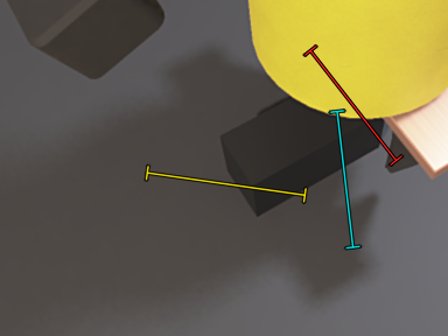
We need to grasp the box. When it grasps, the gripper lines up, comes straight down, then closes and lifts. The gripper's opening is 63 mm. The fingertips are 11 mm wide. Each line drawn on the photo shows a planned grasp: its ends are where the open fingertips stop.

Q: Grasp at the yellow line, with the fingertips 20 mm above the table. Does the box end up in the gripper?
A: No
